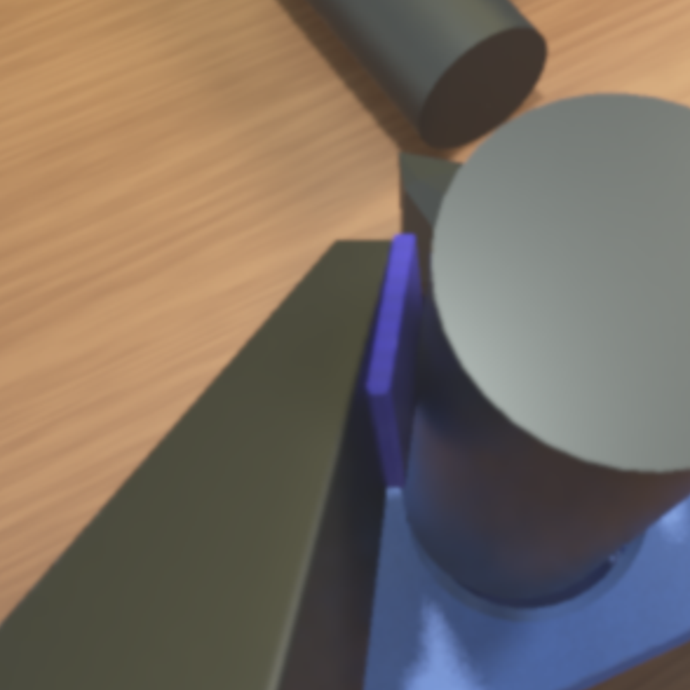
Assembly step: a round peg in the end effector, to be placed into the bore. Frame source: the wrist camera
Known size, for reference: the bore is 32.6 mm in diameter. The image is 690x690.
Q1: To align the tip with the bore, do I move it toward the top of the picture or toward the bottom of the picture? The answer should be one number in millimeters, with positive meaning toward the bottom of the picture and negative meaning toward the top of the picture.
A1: -0.7
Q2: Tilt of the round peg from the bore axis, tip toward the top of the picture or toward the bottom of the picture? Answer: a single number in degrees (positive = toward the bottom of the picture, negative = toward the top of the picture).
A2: 0.2
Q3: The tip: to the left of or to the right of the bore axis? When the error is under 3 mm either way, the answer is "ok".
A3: ok
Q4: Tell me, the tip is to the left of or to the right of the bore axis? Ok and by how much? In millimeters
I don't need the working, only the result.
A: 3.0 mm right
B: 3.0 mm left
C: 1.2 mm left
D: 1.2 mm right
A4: C
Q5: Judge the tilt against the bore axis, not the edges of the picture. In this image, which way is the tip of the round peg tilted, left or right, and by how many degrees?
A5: Left, 9.6 degrees
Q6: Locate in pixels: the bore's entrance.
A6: (528, 493)
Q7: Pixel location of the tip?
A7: (517, 478)
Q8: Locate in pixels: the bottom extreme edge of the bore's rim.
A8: (527, 607)
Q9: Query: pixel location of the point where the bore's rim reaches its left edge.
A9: (418, 493)
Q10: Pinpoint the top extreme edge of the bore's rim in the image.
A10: (529, 388)
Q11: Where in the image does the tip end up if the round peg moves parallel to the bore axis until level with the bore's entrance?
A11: (520, 497)
